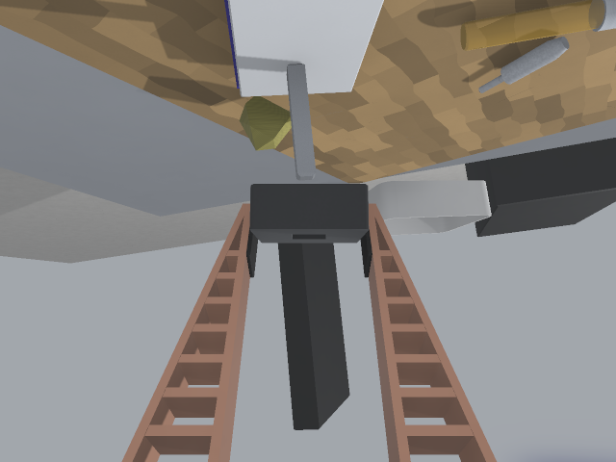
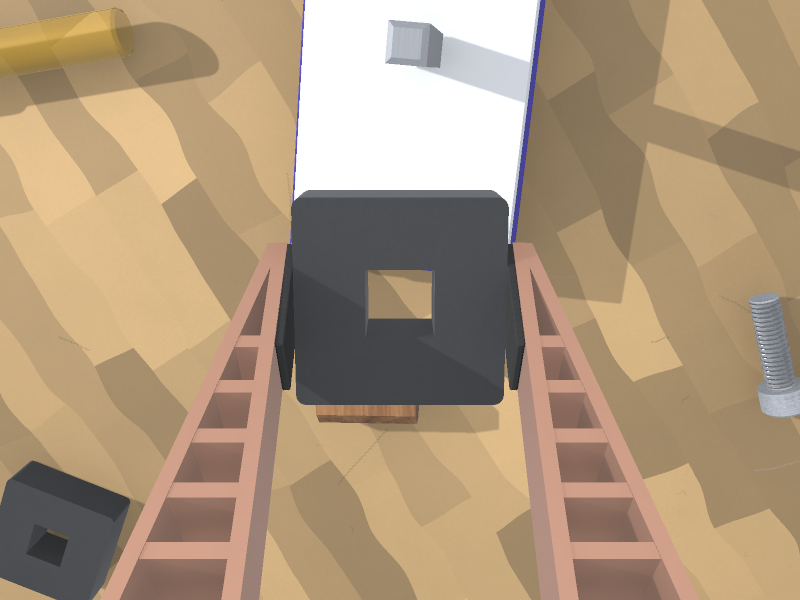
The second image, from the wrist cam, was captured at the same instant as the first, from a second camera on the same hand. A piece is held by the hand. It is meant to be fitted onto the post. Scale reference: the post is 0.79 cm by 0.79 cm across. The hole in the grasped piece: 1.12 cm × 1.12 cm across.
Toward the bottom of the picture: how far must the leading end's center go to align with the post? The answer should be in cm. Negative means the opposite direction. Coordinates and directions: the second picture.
-4.19
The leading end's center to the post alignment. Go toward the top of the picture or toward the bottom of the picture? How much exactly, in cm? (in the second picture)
Up, 4.19 cm
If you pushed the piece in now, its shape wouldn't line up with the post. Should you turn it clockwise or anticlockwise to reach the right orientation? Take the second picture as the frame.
Turn it clockwise.
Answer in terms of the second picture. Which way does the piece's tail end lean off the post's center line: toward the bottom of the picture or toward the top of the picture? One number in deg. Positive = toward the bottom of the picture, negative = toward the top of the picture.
-2
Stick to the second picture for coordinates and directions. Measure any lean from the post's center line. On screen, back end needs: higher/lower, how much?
Lower, 2°
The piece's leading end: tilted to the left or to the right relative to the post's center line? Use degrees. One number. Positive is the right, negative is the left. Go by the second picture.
-6
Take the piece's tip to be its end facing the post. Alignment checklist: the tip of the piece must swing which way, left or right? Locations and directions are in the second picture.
right
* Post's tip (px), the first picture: [306, 178]
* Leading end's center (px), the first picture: [309, 196]
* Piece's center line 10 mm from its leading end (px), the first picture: [309, 227]
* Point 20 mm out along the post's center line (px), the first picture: [310, 223]
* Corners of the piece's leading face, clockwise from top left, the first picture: [249, 183], [368, 183], [356, 207], [262, 207]
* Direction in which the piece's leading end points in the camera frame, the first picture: [0.00, -0.99, 0.14]
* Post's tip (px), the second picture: [406, 43]
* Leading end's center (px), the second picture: [400, 287]
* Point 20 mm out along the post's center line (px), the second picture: [396, 39]
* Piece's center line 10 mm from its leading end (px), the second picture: [400, 299]
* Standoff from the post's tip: 1.97 cm
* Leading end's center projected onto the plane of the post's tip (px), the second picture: [409, 263]
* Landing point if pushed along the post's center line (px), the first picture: [303, 140]
